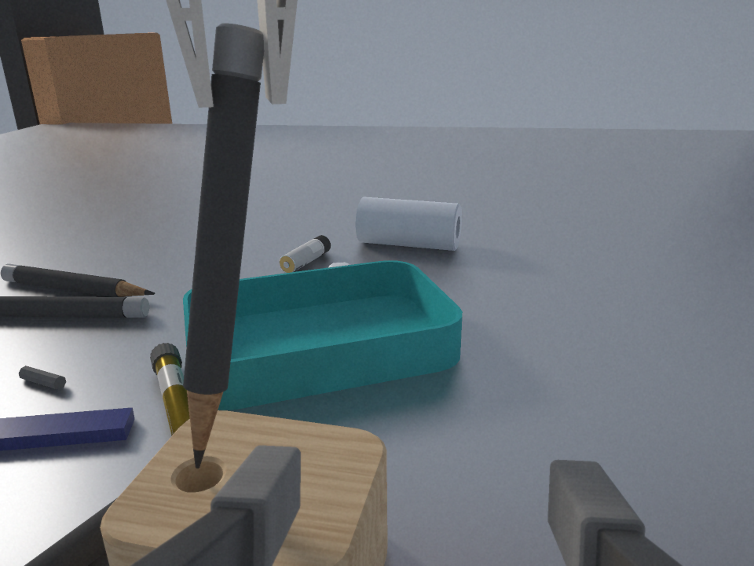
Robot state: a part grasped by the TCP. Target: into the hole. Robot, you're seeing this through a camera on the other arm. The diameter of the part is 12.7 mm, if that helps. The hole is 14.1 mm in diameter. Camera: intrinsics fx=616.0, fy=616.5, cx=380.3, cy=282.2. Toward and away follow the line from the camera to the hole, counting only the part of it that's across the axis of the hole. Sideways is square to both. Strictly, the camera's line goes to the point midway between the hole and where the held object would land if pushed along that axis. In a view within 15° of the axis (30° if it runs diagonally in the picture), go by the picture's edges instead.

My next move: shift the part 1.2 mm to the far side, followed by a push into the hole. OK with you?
No. Swing the part's upper end 12.7 degrees left and 7.1 degrees to the near side, pivoting on its bottom. Then make that move, and guide it straight in.

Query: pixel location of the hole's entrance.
[198, 473]

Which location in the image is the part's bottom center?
[197, 467]

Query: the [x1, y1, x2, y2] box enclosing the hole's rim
[175, 458, 222, 489]

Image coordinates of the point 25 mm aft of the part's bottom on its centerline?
[205, 390]

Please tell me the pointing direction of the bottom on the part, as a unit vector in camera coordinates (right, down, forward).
[-0.15, 0.97, 0.20]

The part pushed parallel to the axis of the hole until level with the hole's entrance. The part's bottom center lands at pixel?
[198, 476]
